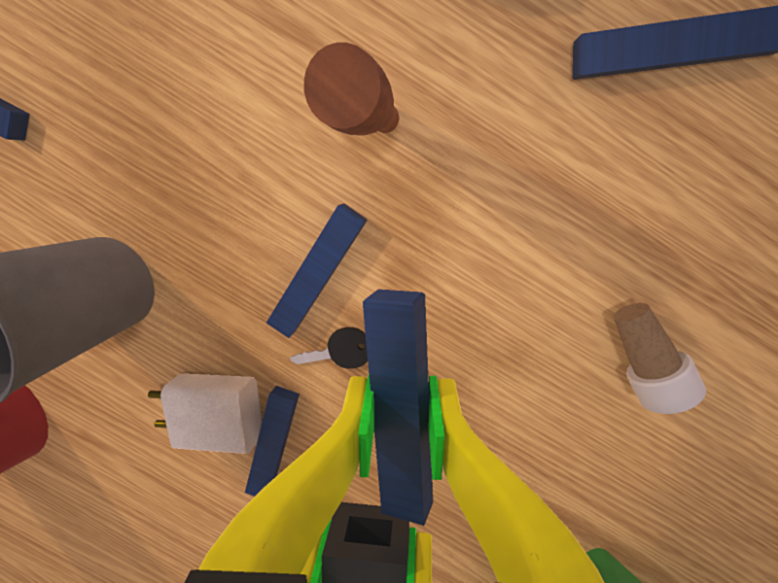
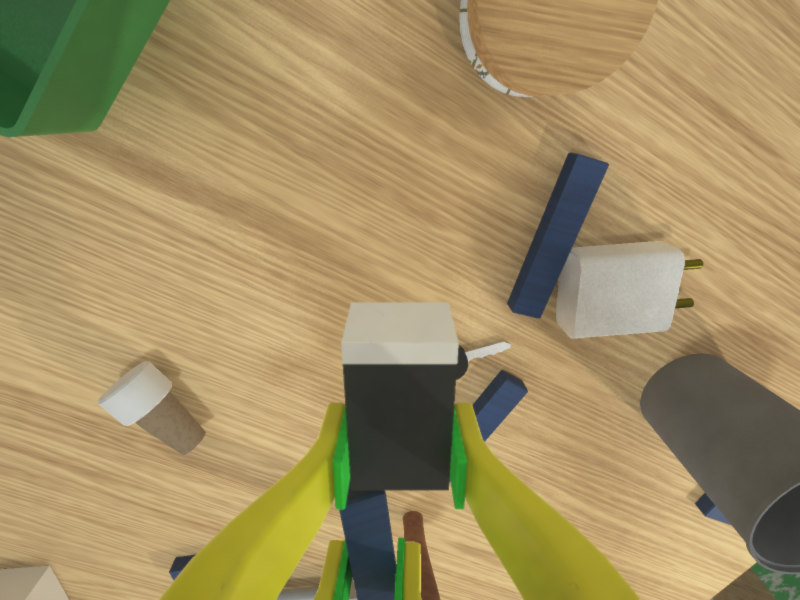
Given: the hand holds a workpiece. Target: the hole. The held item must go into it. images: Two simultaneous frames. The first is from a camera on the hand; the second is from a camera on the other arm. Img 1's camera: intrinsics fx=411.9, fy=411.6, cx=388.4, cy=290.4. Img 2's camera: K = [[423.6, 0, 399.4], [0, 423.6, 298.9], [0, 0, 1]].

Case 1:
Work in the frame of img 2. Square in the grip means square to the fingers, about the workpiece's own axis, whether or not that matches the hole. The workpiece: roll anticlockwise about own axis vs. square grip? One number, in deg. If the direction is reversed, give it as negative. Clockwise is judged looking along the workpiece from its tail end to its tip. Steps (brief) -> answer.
Across its tip, its midline runs from [338, 493] to [379, 480]
Square in the fingers, that would run from [338, 487] to [380, 486]
So it's rolled about 20° clockwise
Final answer: -20
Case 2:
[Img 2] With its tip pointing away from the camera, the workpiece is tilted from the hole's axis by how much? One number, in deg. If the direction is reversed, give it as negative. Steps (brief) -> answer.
Tip at [359, 487]
50 mm back along its center line: [378, 596]
If it were straight, that would be at [364, 591]
The difference has a component of 6.5 px nearer to the camera
At about 3.0 px/mm, that's 6.5 / 3.0 = 2.2 mm
Its tail end leans asin(2.2 / 50) = 3° that way, so its tip points further from the camera
Final answer: 3
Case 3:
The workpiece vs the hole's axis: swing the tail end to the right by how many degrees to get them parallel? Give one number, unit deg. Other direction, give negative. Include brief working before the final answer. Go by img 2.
Tip at [359, 487]
50 mm back along its center line: [378, 596]
If it were straight, that would be at [364, 591]
The difference has a component of 13.5 px to the right
At about 2.89 px/mm, that's 13.5 / 2.89 = 4.7 mm
Its tail end leans asin(4.7 / 50) = 5° that way, so its tip points to the left
Final answer: -5
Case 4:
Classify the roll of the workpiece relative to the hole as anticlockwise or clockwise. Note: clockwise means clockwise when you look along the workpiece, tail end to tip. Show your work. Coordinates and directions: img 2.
Across its tip, its midline runs from [338, 493] to [379, 480]
Matched to the hole, that would run from [338, 488] to [380, 485]
So it's rolled about 17° clockwise
Final answer: Clockwise
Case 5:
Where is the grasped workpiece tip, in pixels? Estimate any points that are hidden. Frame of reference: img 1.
[407, 509]
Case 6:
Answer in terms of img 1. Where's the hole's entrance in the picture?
[368, 530]
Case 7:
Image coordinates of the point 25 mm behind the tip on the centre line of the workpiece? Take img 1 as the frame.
[403, 444]
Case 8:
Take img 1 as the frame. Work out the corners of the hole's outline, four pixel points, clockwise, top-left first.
[349, 515], [392, 520], [390, 546], [343, 541]
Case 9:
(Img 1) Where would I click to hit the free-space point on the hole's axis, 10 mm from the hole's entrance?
[369, 506]
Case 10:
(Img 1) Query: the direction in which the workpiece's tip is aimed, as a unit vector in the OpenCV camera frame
[0.06, 0.95, 0.31]
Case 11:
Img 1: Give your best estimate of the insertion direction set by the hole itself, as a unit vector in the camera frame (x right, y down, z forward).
[-0.03, 0.96, 0.29]
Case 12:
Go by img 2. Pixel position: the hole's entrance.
[399, 460]
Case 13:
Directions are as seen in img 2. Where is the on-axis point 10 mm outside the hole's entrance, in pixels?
[399, 485]
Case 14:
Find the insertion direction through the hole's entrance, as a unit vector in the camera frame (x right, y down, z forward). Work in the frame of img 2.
[0.00, -0.91, -0.41]
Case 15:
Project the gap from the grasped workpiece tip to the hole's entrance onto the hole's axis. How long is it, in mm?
10.5 mm
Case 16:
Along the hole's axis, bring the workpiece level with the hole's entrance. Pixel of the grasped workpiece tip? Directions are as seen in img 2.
[357, 460]
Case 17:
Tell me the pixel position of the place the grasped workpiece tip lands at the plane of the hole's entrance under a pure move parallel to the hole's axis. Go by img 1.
[406, 535]
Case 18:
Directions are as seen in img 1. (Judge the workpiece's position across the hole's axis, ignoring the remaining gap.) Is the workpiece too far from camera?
No
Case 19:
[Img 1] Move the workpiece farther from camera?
Yes
